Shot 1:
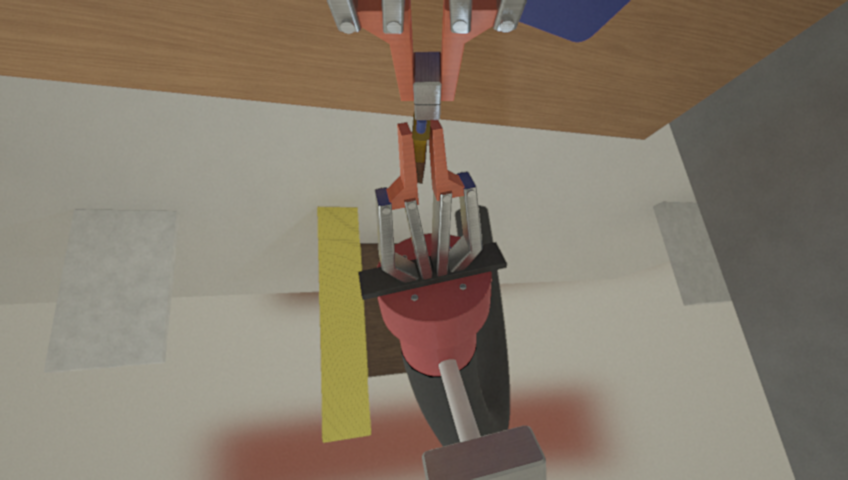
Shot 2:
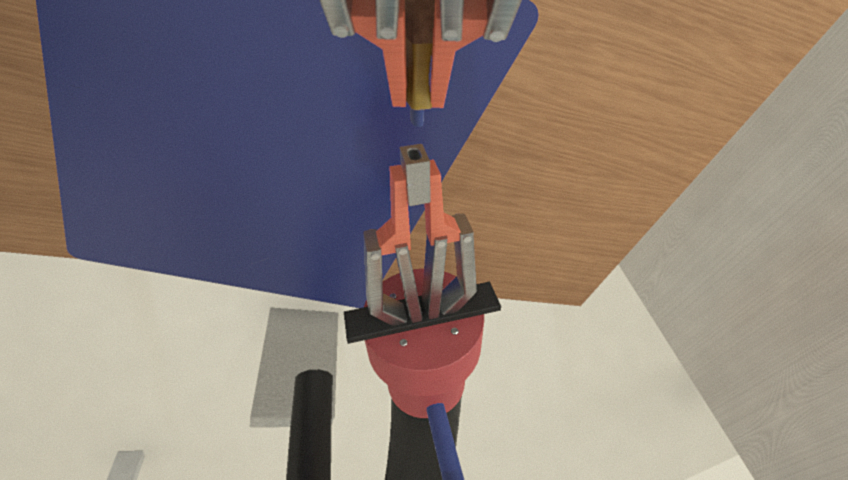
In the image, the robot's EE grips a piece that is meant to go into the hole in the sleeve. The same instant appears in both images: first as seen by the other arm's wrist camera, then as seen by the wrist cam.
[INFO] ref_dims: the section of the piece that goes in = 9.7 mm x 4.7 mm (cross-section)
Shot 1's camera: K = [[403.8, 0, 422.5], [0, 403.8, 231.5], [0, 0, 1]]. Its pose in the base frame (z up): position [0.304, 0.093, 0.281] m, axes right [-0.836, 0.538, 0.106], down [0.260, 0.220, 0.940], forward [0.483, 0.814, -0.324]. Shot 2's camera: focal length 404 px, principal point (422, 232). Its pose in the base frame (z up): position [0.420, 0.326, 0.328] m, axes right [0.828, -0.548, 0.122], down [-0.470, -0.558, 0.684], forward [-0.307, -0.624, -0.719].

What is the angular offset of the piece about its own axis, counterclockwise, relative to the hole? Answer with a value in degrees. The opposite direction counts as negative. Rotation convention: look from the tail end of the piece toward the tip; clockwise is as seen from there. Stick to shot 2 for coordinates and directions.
3.9
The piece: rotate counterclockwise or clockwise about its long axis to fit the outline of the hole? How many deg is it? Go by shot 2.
clockwise, 3.9 degrees
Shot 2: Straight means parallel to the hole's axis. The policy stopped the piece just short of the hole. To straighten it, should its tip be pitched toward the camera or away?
Its tip should be pitched away from the camera.
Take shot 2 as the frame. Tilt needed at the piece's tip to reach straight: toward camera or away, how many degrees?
Away, 3.4°
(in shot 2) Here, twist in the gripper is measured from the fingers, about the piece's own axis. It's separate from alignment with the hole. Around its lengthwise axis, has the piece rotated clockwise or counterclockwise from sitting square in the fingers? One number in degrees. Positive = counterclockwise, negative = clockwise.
17.1
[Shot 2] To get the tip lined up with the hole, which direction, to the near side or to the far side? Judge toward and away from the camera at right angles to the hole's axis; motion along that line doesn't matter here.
near side
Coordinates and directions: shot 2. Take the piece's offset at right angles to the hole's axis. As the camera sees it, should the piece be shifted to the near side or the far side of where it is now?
the near side
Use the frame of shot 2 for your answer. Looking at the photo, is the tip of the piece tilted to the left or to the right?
To the left.
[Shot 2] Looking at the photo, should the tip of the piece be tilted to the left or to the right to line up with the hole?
To the right.
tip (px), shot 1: (422, 114)
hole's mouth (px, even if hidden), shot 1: (427, 104)
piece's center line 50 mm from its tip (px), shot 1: (417, 158)
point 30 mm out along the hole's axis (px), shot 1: (427, 138)
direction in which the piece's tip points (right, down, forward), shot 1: [0.06, -0.26, -0.96]
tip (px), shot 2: (416, 122)
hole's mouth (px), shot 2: (414, 153)
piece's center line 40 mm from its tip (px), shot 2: (418, 25)
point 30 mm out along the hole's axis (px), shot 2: (410, 91)
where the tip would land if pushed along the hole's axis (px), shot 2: (418, 149)
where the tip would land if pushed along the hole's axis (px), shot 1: (421, 97)
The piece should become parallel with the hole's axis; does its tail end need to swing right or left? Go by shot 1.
right
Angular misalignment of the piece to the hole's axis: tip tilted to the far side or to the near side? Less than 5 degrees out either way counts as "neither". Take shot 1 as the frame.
neither
